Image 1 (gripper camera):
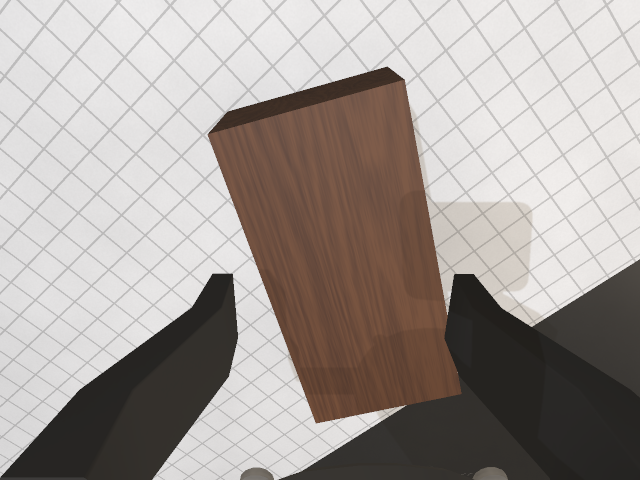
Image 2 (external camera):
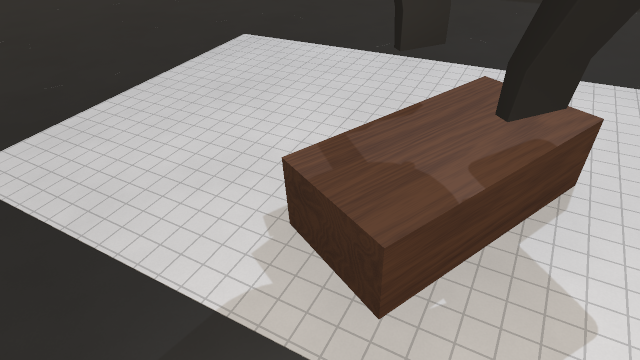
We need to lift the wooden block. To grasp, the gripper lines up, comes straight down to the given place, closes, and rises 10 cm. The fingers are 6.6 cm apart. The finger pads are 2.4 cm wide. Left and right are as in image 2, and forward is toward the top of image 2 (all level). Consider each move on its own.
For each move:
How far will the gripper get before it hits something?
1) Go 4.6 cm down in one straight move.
About 2.7 cm
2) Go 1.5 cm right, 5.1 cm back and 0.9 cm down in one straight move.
All the way
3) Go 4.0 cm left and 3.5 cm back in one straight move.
All the way
